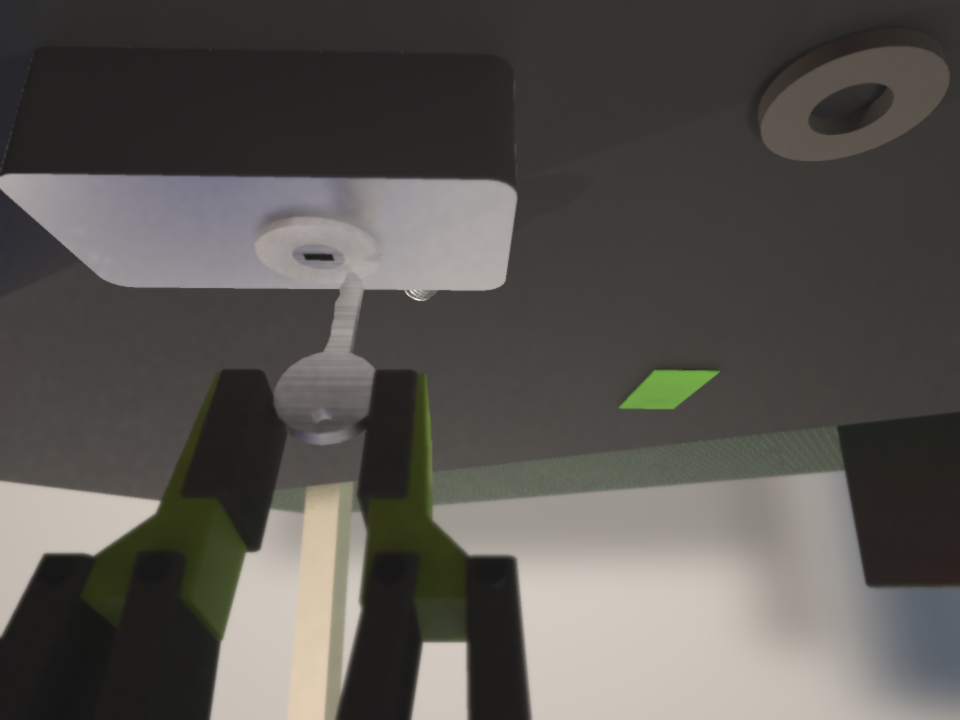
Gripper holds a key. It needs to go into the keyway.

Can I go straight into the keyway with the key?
Not yet. Swing the key's rear end 5 deg right and 21 deg away from the camera, pivoting on its tip. Move the key 7.9 mm left and 3.1 mm towards the camera. Then guide it straight in.
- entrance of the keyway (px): (318, 257)
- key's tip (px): (351, 276)
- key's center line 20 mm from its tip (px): (339, 337)
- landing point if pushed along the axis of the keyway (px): (352, 266)
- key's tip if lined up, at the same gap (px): (317, 267)
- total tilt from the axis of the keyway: 22 deg
